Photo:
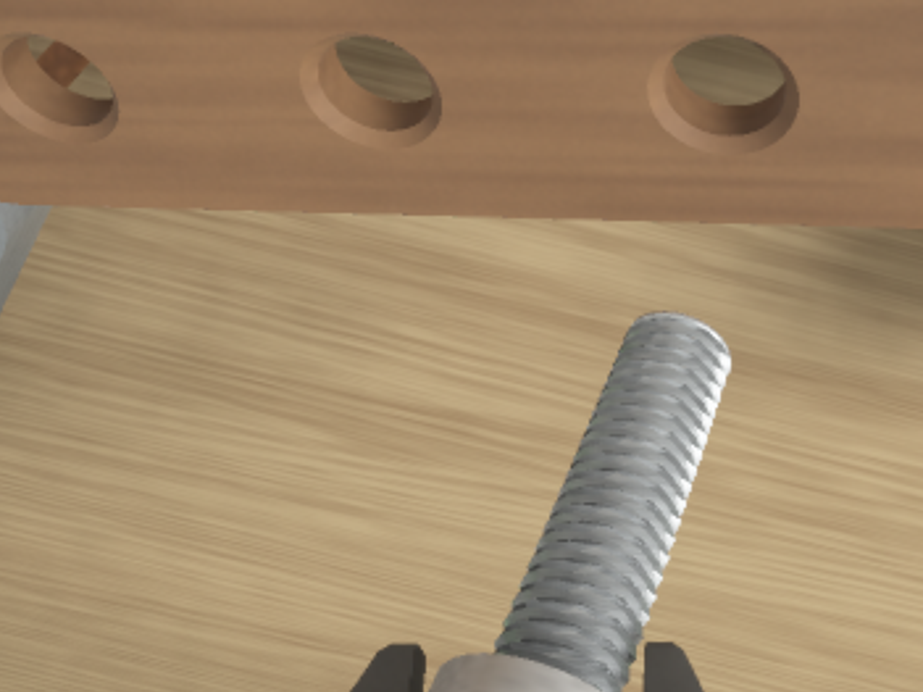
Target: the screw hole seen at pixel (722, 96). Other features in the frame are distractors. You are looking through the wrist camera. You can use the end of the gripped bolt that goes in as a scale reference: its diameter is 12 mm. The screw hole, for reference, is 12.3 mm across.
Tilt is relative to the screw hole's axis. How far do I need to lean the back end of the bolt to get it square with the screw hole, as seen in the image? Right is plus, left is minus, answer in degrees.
8°
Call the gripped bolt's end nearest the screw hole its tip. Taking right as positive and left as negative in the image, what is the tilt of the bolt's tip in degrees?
8°
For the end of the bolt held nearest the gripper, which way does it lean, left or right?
left
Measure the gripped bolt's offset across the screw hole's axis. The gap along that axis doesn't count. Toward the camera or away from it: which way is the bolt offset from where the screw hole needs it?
Away
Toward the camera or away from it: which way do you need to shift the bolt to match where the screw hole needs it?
Toward
